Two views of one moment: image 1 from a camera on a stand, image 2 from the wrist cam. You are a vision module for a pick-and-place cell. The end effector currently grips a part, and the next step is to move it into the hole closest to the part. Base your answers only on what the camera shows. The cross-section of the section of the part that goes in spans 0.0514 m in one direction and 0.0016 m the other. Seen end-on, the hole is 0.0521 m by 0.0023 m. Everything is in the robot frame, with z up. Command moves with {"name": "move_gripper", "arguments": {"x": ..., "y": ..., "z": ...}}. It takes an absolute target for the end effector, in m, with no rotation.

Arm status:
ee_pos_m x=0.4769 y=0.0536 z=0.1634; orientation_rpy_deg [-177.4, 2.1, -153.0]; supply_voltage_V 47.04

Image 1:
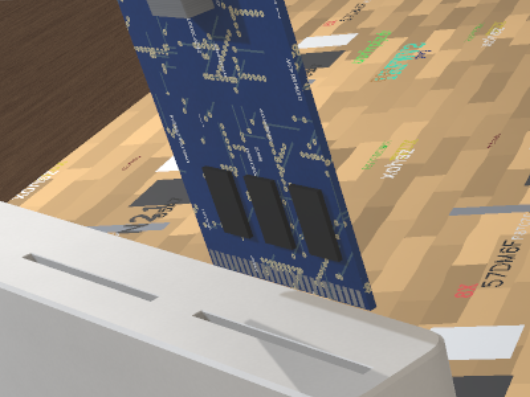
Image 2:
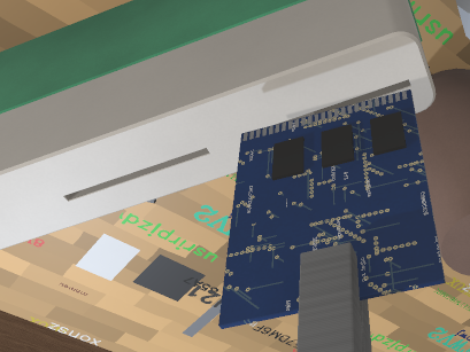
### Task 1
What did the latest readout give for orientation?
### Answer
[-177.4, 2.1, -153.0]
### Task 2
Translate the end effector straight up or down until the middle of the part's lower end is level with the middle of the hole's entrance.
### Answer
{"name": "move_gripper", "arguments": {"x": 0.4769, "y": 0.0536, "z": 0.1540}}
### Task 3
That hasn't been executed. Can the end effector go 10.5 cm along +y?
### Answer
{"name": "move_gripper", "arguments": {"x": 0.4769, "y": 0.1586, "z": 0.1634}}
